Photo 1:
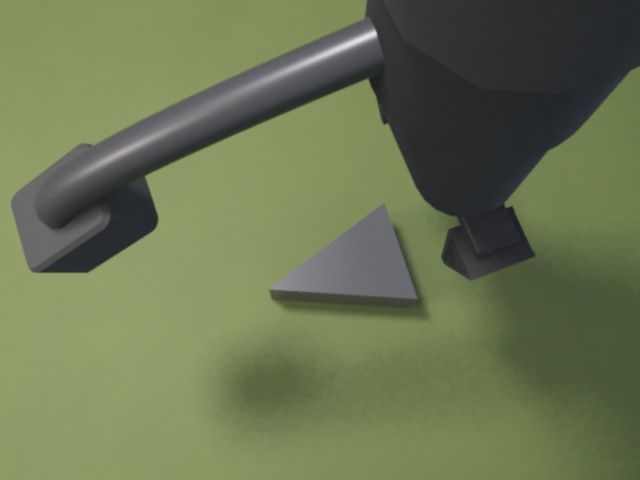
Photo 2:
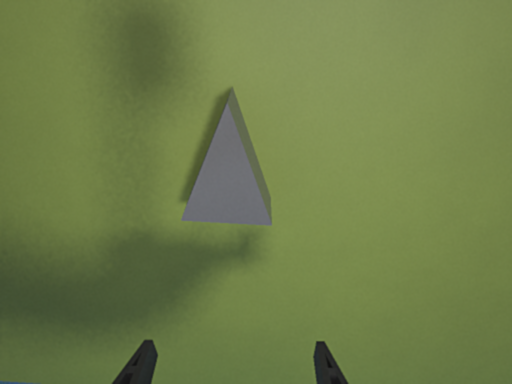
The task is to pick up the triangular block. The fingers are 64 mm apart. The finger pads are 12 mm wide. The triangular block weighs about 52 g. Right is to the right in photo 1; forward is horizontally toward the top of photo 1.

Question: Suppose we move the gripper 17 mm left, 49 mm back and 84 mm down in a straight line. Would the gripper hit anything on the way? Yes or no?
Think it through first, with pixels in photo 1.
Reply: Path of the gripper's tip: [424, 185] to [370, 326]
Height above the table: 101 mm to 17 mm
After 84 mm, a finger hits the triangular block at [362, 241].
Answer: Yes
